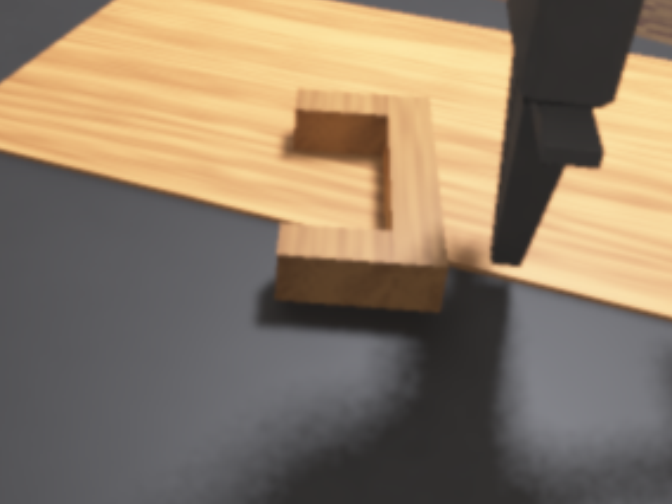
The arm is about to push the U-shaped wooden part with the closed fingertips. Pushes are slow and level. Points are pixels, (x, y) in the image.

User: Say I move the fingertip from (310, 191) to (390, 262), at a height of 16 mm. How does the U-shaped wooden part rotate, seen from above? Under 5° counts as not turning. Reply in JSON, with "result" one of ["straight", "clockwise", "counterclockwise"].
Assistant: {"result": "counterclockwise"}
